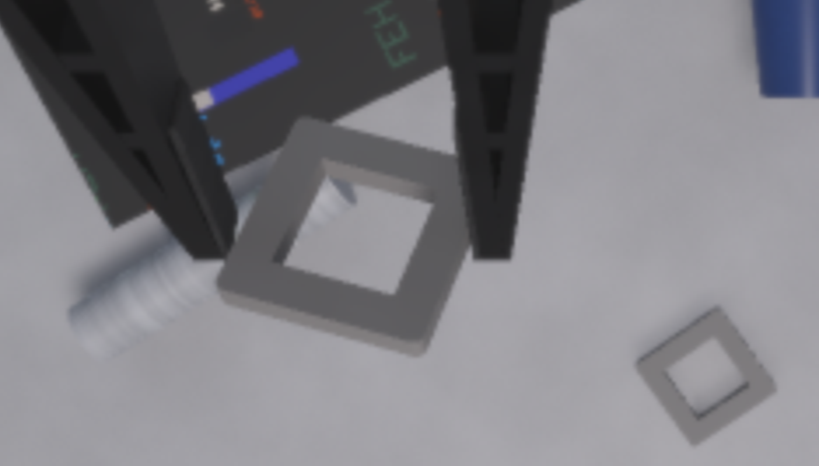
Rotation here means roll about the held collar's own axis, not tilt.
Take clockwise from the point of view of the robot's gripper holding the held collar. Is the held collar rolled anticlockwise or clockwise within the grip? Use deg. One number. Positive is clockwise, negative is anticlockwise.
+17
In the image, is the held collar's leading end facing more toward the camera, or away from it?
Away
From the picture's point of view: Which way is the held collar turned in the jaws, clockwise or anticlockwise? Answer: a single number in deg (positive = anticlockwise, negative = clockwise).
-17
